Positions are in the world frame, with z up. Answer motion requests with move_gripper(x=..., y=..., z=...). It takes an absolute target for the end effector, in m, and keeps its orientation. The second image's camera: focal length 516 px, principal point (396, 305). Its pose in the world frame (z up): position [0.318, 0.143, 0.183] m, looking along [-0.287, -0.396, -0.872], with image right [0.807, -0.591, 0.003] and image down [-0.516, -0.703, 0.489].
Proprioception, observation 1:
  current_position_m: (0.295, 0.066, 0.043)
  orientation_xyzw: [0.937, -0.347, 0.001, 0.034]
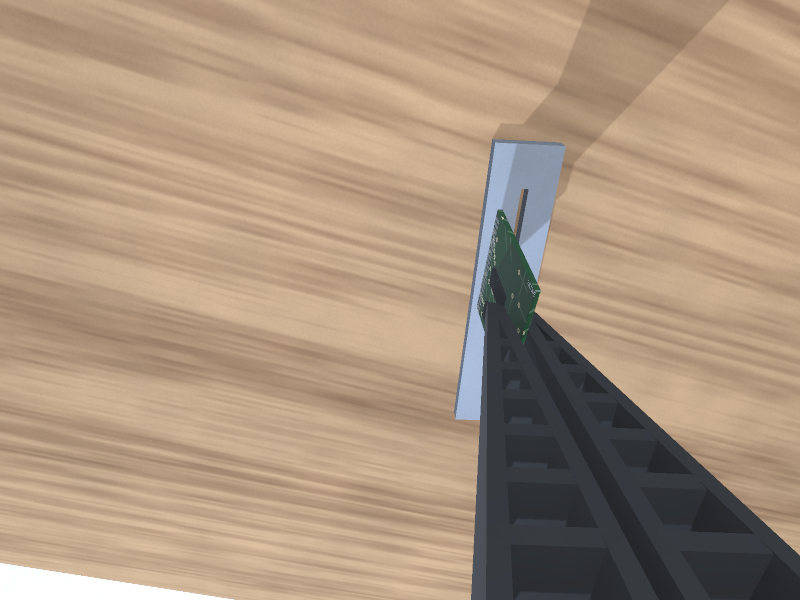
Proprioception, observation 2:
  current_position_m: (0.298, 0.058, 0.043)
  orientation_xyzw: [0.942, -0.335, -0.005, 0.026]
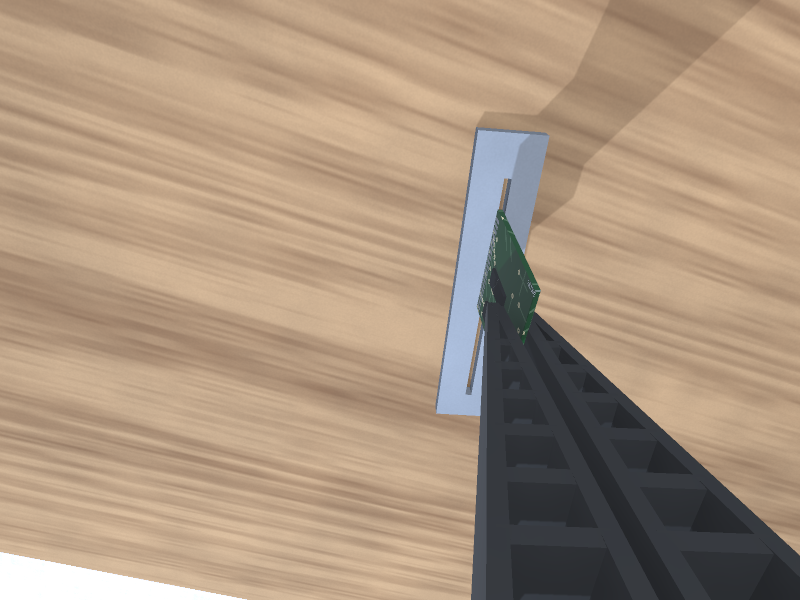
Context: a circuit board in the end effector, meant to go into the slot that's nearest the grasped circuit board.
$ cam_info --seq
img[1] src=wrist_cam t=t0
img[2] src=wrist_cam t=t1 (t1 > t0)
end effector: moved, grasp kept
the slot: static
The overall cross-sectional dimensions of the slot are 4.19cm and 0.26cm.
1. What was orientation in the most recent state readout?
[0.942, -0.335, -0.005, 0.026]

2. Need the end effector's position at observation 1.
(0.295, 0.066, 0.043)
